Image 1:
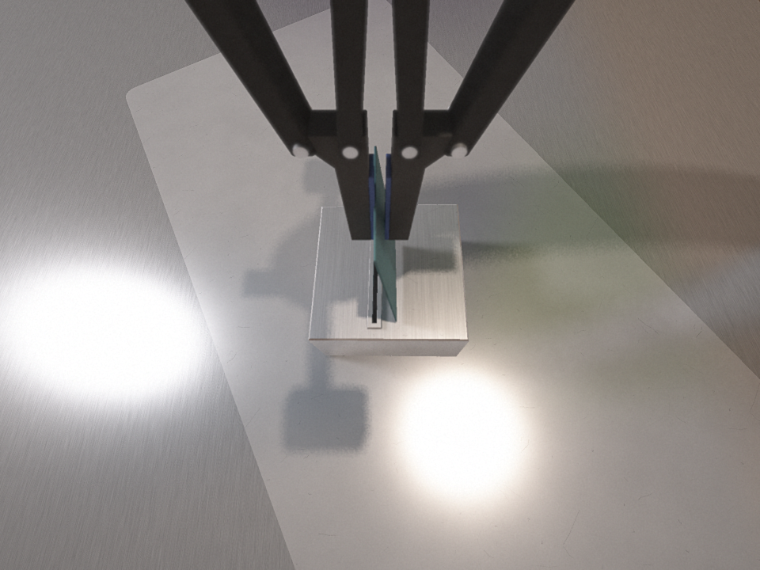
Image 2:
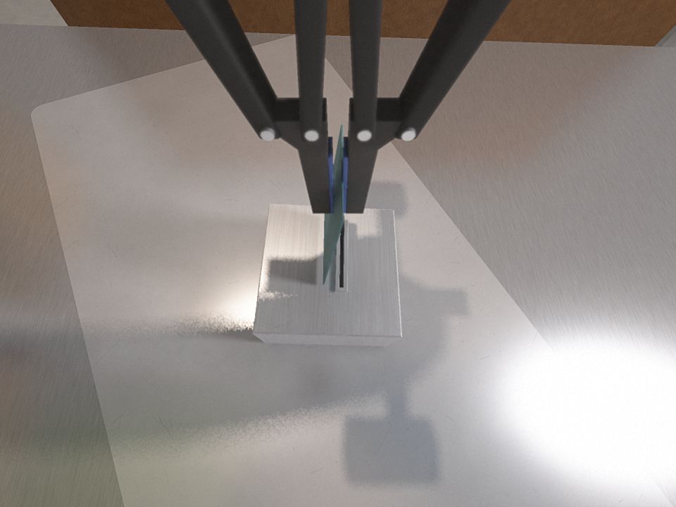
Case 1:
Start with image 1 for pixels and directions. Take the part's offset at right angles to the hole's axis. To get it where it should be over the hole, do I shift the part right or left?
left
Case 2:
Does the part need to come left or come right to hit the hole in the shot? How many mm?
Left, 12.7 mm
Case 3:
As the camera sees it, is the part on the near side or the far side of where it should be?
the near side
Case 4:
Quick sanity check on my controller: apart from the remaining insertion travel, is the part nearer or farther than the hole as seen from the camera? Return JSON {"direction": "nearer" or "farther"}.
{"direction": "nearer"}
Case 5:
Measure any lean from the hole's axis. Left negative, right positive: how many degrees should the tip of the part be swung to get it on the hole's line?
-4°
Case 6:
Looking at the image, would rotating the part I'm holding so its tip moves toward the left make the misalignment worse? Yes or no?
No
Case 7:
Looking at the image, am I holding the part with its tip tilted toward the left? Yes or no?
No
